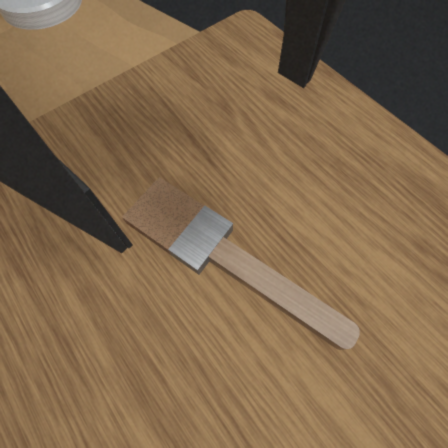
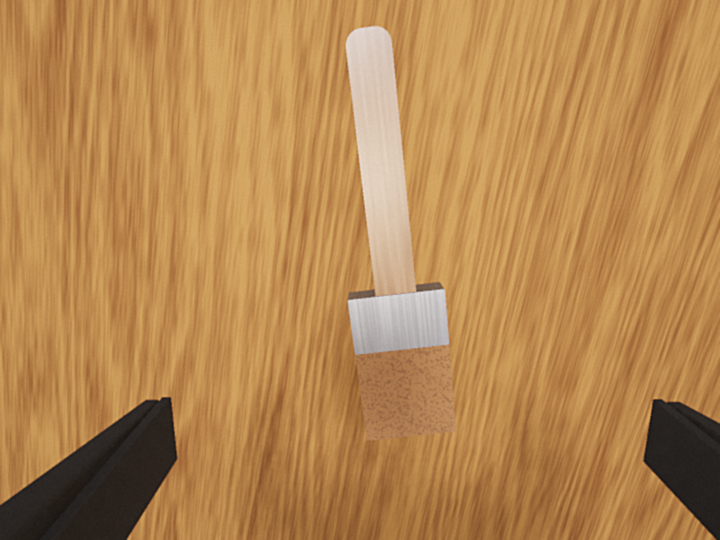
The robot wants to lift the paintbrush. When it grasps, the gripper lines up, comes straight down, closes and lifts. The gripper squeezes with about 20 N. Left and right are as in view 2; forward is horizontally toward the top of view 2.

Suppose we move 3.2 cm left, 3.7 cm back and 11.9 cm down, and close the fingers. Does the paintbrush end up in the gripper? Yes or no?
No
